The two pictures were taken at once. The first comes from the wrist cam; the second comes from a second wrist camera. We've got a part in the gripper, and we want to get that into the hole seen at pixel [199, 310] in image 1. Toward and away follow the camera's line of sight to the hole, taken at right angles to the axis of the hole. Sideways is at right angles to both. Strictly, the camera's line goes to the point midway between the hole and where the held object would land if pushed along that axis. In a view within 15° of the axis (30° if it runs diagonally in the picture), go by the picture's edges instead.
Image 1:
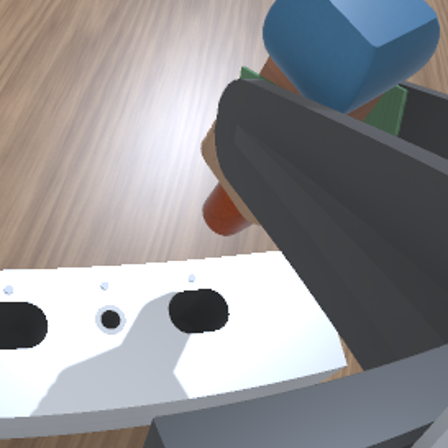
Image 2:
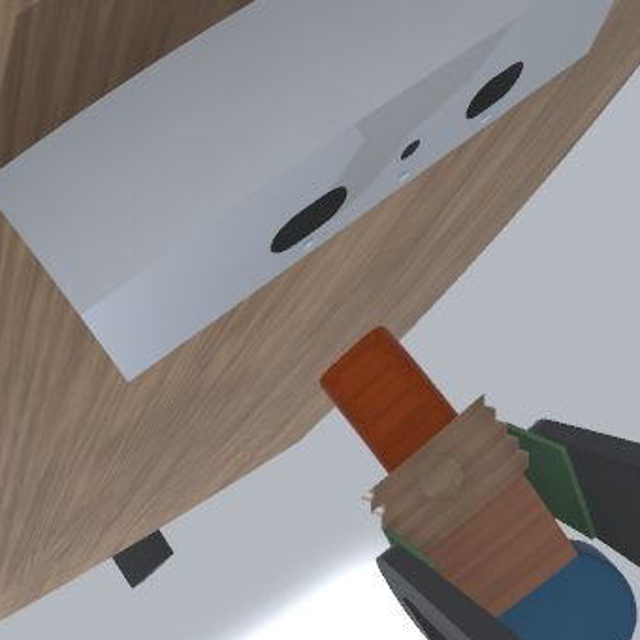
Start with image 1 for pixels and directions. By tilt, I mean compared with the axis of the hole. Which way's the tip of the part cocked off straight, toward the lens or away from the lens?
Away
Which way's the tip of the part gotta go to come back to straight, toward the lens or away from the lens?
Toward
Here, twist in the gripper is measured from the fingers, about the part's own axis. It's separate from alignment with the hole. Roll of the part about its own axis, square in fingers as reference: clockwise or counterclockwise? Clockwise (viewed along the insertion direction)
Counterclockwise
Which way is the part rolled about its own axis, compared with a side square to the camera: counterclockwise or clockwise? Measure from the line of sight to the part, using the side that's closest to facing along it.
Clockwise
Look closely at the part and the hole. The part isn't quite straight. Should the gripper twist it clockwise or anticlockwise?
clockwise
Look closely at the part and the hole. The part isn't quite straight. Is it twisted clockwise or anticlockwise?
anticlockwise
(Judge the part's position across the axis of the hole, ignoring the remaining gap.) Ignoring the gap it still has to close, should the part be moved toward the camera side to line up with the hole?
Yes
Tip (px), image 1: (230, 212)
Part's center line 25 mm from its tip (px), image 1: (281, 144)
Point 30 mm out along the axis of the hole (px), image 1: (261, 245)
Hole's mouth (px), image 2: (309, 220)
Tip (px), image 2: (351, 355)
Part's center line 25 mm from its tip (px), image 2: (449, 478)
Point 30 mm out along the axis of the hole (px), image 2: (441, 381)
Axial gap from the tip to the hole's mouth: 17.2 mm
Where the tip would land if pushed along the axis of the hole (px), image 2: (286, 274)
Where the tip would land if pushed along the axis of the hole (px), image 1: (200, 250)
